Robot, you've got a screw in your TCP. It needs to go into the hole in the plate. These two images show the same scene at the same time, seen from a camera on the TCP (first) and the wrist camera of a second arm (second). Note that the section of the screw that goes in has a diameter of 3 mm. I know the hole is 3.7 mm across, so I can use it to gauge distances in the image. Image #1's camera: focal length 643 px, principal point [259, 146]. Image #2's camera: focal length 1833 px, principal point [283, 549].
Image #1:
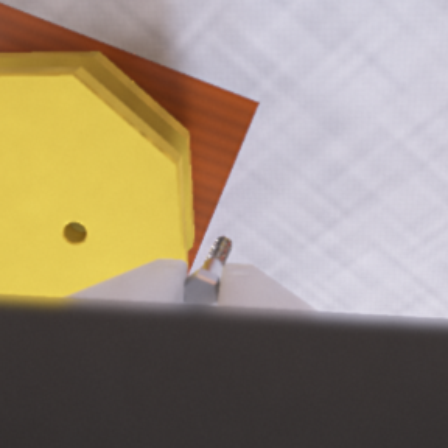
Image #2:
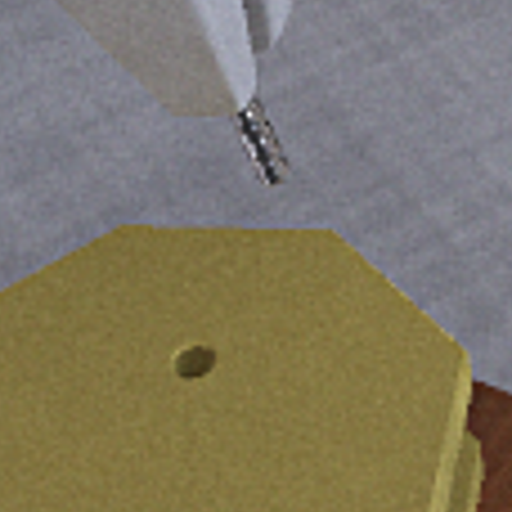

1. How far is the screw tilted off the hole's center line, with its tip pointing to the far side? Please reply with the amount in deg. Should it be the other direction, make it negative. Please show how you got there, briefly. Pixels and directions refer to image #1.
If it were straight, the screw would be seen about 28° from end-on
It's seen about 22° from end-on
Its rear end leans 28 - 22 = 6° to the near side, so its tip points to the far side
Answer: 6
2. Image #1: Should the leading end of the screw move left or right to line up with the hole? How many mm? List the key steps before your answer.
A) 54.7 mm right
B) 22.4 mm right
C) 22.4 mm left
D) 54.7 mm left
Tip at [223, 244], hole at [74, 233]
Gap along the axis ≈ 0.4 mm
Pushed straight in, it lands at [223, 243]
Its miss has a component of 144.4 px right
Scale that way ≈ 6.46 px/mm
Offset = 144.4 / 6.46 = 22.4 mm
Answer: C
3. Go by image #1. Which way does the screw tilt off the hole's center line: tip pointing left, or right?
Right
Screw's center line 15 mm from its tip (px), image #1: [205, 283]
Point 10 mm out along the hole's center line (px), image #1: [55, 265]
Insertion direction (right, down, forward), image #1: [0.00, -0.33, 0.94]
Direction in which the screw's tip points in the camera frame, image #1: [0.11, -0.19, 0.98]
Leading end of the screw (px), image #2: [275, 174]
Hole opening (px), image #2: [193, 360]
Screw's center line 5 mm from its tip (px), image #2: [257, 135]
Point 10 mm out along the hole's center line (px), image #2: [168, 273]
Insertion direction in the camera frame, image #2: [0.16, 0.62, 0.77]
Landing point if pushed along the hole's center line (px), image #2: [276, 177]
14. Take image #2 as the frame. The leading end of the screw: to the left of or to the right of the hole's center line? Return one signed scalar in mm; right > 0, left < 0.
10.8
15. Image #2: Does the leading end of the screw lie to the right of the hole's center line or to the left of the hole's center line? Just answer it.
Right
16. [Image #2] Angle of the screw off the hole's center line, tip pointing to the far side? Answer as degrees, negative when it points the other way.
2
